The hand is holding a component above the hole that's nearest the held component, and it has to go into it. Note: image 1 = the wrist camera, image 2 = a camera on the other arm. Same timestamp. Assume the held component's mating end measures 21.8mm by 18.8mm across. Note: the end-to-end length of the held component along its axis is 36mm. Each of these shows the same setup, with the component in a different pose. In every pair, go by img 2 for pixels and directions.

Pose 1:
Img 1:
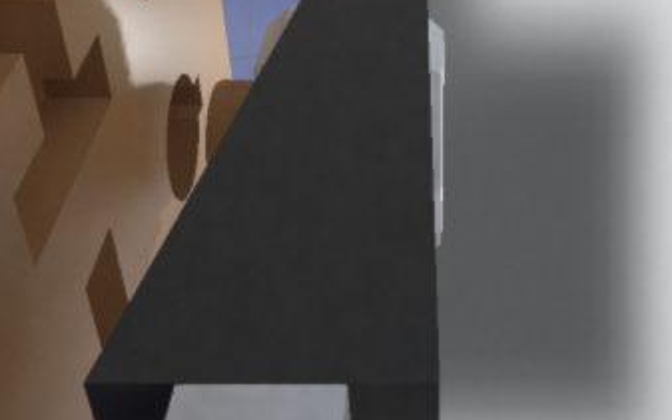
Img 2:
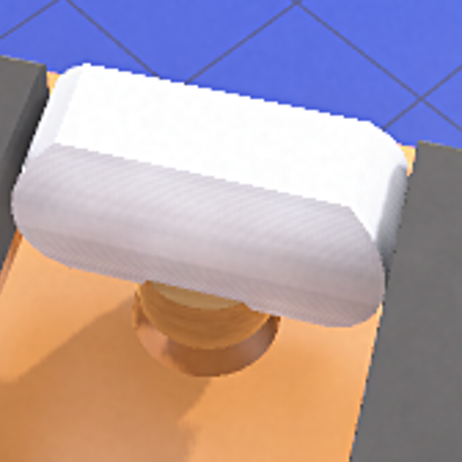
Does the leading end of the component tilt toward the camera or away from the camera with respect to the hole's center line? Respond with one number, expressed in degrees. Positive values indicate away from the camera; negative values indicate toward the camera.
-0.1
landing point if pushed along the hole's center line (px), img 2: [206, 310]

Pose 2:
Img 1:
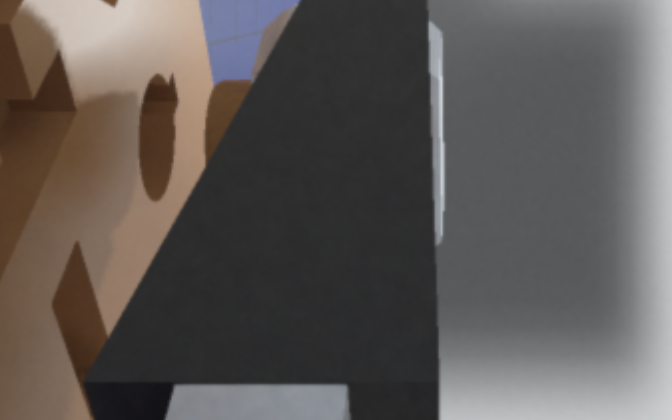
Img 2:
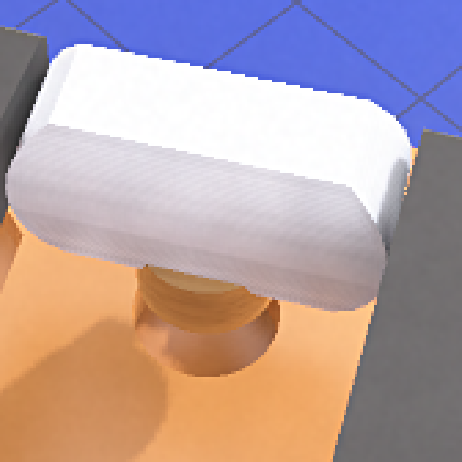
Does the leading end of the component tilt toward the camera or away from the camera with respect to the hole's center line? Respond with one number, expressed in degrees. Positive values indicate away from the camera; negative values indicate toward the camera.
0.0
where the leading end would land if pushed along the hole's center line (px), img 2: [206, 311]
